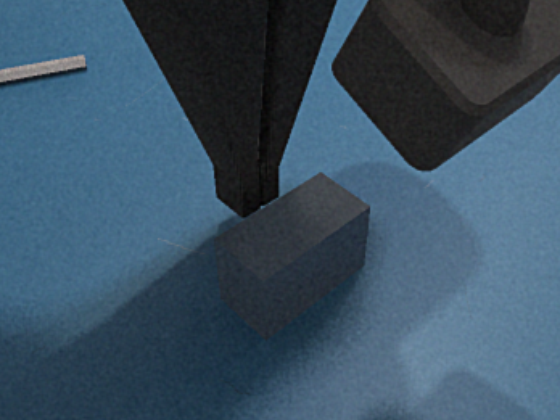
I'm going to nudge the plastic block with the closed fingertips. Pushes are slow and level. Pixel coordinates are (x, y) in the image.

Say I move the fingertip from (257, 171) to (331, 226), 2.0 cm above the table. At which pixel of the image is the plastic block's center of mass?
(294, 253)

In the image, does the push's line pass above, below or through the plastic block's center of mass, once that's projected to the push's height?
Above it

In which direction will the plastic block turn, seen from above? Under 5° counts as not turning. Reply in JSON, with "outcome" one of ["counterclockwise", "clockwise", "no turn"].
{"outcome": "clockwise"}
